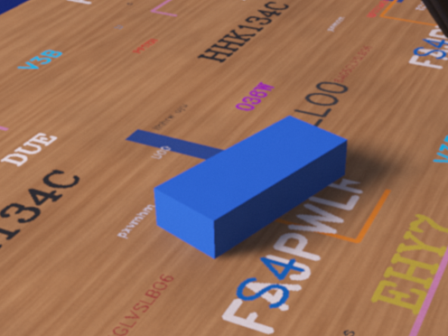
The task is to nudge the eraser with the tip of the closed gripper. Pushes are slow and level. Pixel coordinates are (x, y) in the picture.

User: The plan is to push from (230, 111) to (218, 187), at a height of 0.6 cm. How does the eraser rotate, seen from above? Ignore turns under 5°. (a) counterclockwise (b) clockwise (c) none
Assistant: a
